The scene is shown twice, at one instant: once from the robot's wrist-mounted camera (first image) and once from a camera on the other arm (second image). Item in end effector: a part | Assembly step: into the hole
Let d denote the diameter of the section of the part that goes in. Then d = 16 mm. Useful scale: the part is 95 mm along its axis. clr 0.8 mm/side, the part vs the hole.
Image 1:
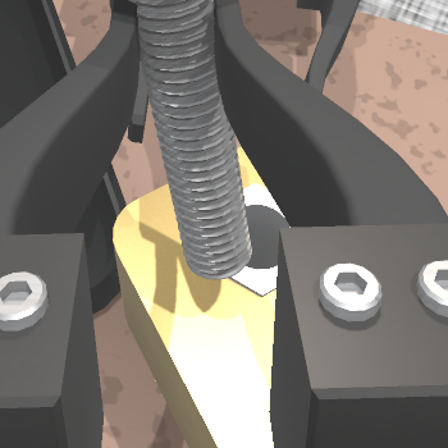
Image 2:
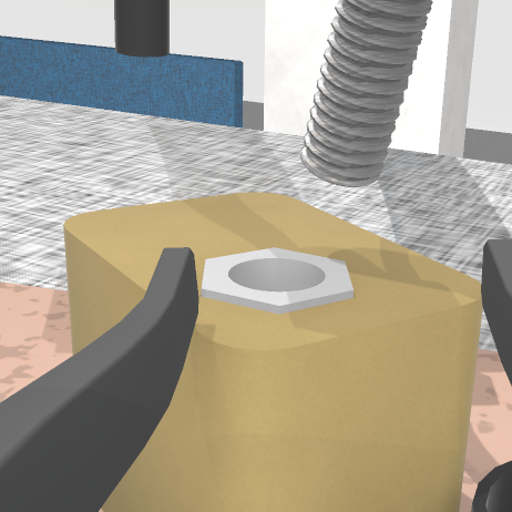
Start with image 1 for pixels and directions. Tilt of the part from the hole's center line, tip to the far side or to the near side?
near side

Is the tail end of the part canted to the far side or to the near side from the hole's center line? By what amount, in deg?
15° to the far side

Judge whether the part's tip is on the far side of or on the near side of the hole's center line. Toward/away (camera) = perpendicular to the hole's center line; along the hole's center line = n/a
near side

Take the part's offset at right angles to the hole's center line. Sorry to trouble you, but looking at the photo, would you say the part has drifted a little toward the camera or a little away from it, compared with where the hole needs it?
toward

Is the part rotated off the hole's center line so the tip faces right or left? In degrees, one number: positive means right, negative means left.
+13

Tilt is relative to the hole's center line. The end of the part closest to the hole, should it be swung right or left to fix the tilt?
It should be swung left.

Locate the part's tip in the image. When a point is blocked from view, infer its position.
[218, 252]

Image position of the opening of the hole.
[258, 236]

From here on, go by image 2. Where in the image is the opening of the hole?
[276, 274]

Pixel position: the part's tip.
[340, 165]

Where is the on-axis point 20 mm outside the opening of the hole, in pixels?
[279, 165]

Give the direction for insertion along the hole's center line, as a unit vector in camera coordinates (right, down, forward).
[-0.05, 0.93, 0.36]

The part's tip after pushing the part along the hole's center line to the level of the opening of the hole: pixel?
[335, 254]

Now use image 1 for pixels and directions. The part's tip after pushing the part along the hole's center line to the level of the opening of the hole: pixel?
[214, 279]
